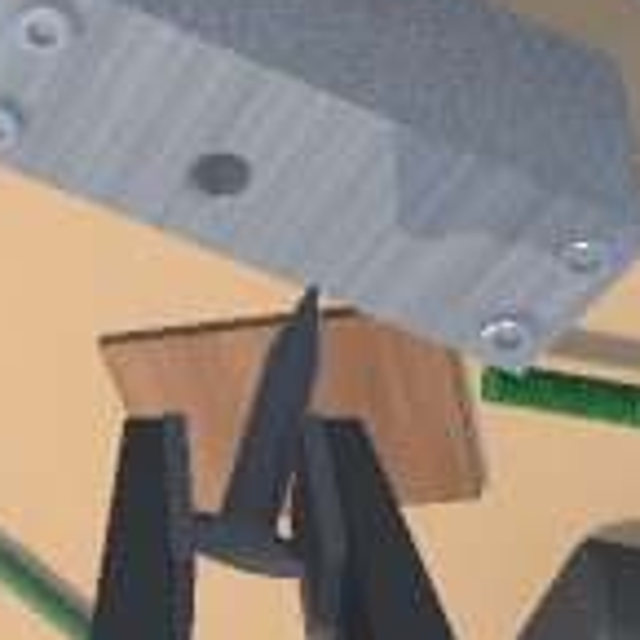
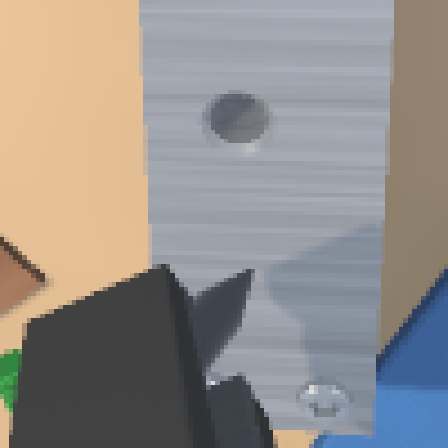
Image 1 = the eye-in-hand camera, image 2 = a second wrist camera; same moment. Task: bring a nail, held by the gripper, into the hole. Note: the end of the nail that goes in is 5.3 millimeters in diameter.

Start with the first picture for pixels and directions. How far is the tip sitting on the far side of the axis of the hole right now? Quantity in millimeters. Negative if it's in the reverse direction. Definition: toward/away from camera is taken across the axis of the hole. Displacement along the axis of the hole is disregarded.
2.6
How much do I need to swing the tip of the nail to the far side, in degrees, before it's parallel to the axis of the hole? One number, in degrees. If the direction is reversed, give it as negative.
18
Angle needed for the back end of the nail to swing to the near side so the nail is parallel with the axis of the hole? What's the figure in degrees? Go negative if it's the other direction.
18
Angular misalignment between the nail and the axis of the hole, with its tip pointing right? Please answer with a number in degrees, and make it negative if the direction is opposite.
13
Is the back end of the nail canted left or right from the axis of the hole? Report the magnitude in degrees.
Left, 13°
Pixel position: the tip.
(313, 287)
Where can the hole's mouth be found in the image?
(222, 180)
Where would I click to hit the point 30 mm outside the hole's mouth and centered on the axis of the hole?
(206, 411)
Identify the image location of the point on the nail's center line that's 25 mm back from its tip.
(244, 532)
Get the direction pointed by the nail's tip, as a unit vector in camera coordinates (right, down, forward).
[0.31, -0.82, 0.48]
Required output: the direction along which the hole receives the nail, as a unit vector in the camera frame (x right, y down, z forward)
[0.11, -0.65, 0.75]
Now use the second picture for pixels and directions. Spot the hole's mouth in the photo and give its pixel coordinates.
(237, 124)
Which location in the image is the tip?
(250, 271)
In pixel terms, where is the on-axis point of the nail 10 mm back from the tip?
(206, 326)
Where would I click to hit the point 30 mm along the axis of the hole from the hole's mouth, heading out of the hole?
(217, 317)
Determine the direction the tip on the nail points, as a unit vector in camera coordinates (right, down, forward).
[0.54, -0.40, 0.74]
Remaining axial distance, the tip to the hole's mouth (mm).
11.9 mm
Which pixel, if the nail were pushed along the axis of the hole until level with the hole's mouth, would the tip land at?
(256, 200)
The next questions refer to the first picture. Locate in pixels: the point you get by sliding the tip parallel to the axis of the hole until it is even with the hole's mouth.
(313, 202)
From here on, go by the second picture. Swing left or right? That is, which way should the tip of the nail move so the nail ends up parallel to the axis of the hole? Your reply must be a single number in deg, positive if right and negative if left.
-22
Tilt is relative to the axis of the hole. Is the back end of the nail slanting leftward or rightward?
It slants leftward.
